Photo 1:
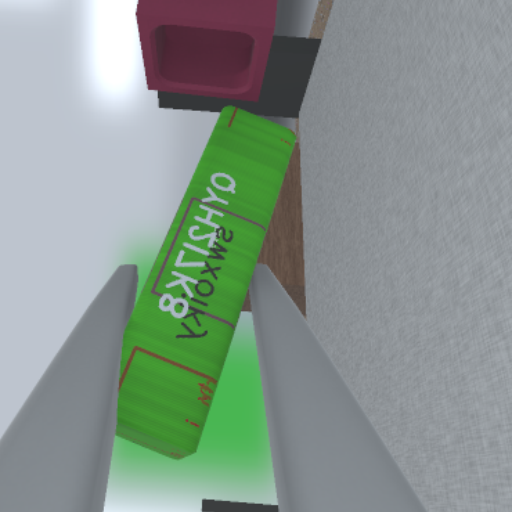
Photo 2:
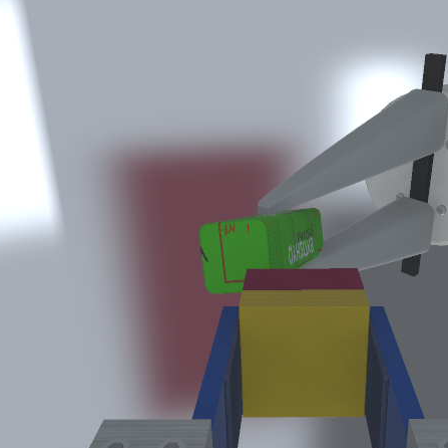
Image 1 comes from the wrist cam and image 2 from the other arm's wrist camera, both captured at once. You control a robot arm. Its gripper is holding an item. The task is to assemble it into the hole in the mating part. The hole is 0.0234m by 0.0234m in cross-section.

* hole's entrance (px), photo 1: (203, 62)
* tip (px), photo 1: (251, 140)
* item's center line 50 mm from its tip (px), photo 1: (190, 299)
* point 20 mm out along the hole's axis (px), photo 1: (193, 135)
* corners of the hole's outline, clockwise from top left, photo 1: (152, 25), (256, 36), (246, 93), (159, 83)
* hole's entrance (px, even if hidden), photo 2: (301, 318)
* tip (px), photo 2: (234, 257)
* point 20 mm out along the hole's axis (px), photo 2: (300, 289)
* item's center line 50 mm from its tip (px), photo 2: (280, 240)
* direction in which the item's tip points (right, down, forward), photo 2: [-0.25, 0.10, -0.96]
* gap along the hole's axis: 10 mm
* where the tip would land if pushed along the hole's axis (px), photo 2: (230, 269)
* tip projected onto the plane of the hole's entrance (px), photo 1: (254, 109)

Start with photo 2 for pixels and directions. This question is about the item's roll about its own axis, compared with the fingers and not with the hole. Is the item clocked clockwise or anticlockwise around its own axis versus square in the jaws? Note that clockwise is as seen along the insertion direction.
clockwise

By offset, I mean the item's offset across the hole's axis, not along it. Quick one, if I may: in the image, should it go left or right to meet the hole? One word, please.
right

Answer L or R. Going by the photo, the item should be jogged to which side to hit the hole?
R

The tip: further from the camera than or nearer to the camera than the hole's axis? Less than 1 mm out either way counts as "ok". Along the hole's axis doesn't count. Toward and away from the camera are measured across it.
nearer

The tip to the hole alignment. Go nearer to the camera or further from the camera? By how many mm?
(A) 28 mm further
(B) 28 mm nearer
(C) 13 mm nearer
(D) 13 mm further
D

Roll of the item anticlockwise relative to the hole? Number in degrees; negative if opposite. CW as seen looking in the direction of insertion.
-7.6

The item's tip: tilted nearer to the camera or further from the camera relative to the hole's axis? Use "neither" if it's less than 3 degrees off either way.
nearer

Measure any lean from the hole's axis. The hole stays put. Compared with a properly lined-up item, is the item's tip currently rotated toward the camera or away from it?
The tip is rotated 11.2° toward the camera.

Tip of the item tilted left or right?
Left

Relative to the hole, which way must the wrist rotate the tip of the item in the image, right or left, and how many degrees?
Right, 15.7 degrees

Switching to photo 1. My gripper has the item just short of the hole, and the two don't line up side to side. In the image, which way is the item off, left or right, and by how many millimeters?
Right, 15 mm
